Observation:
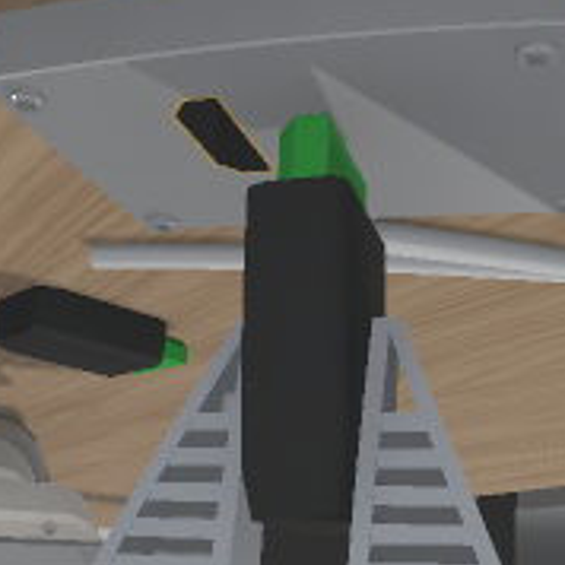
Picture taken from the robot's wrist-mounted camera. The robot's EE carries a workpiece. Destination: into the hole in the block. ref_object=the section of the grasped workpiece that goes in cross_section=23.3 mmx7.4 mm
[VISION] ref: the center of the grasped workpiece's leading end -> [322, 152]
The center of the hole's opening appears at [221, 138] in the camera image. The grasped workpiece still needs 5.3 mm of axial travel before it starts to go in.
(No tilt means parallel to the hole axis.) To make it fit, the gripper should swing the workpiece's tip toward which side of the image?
Right
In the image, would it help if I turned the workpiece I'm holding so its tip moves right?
Yes
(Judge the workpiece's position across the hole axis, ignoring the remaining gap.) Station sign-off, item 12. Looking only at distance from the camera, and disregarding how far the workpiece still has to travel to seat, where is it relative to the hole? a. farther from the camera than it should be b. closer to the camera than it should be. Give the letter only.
b
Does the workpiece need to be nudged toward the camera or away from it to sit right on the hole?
Away from it
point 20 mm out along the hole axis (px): [204, 269]
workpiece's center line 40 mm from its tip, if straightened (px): [300, 447]
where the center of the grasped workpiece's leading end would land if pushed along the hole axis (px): [326, 118]
